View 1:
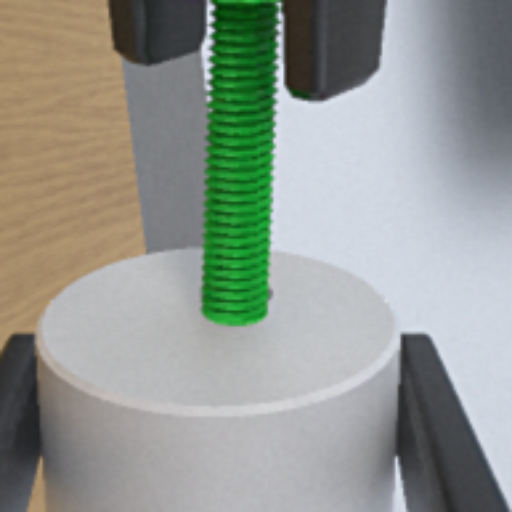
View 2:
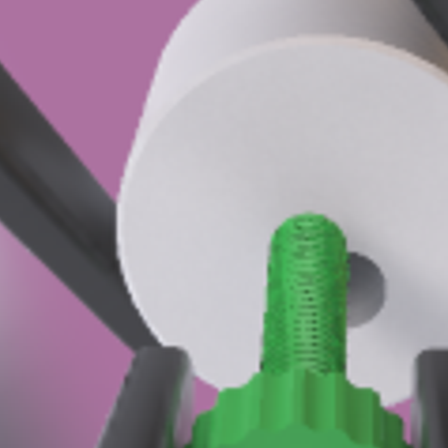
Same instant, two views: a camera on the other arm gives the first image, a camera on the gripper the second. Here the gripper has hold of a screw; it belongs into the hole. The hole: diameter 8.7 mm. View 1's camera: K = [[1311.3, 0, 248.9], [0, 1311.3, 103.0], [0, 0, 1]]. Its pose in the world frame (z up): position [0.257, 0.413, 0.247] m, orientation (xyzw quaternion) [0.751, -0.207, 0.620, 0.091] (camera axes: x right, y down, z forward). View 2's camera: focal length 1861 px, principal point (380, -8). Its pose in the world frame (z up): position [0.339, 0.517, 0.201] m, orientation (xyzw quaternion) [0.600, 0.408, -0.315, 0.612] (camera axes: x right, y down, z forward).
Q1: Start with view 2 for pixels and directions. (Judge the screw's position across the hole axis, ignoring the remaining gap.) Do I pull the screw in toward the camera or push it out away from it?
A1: Push it out away from the camera, 5 mm.
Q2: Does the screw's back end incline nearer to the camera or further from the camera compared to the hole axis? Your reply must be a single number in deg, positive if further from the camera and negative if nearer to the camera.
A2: 4
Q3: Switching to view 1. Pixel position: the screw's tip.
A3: (234, 313)
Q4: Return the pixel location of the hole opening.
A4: (236, 293)
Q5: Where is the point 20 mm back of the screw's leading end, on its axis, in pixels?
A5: (240, 146)
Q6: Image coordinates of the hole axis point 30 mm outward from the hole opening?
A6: (235, 50)
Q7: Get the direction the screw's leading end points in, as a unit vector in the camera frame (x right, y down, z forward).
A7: [-0.04, 0.97, 0.24]
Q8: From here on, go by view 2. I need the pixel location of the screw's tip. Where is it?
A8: (308, 246)
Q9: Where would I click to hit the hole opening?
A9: (343, 290)
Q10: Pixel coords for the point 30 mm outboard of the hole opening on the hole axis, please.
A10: (341, 444)
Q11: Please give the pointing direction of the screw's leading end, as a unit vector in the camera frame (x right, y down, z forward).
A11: [-0.01, -0.35, 0.94]
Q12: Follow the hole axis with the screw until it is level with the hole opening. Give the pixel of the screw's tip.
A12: (308, 244)
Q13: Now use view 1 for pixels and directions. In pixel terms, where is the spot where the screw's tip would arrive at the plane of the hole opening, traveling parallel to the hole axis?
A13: (234, 316)
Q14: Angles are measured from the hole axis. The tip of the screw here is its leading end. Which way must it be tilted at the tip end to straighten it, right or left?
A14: right
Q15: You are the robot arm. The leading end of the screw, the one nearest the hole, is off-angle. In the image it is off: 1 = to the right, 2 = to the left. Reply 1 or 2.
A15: 2
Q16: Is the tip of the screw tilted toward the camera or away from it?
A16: toward
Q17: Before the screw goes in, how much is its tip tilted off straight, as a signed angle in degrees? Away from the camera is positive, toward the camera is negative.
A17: -3°
